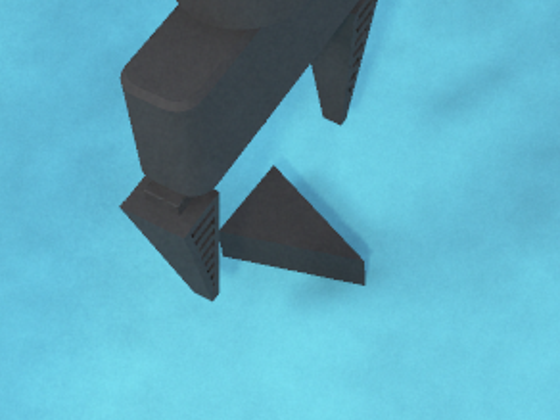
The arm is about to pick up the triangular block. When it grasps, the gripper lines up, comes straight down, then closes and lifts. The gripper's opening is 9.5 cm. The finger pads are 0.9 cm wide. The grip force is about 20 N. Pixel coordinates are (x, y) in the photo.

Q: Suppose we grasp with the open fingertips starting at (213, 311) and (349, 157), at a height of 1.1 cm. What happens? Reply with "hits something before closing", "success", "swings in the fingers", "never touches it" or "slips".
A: success
